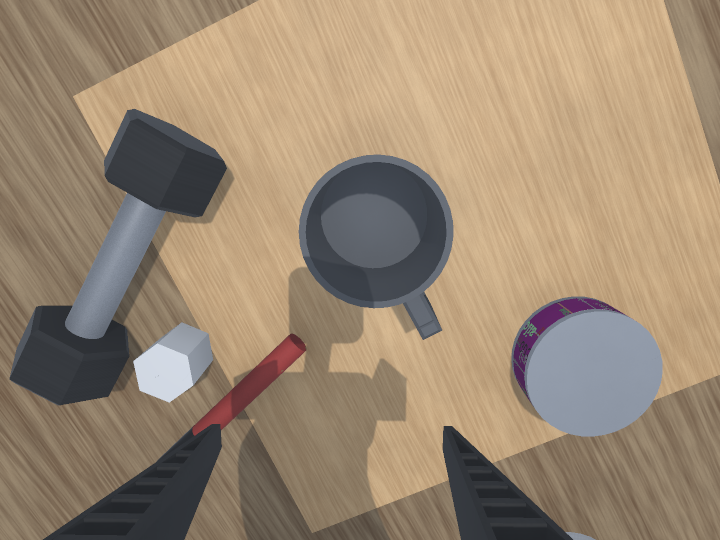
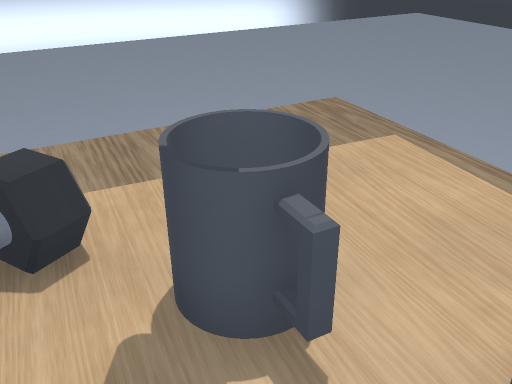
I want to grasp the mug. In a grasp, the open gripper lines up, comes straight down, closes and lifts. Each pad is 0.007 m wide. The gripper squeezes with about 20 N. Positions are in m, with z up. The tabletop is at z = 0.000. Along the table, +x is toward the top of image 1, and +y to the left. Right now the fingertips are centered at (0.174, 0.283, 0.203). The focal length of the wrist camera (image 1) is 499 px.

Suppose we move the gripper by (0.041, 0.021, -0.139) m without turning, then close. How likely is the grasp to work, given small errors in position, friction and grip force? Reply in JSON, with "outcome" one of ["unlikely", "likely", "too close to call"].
{"outcome": "likely"}

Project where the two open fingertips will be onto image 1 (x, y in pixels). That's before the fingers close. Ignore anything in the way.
(251, 228) and (368, 229)
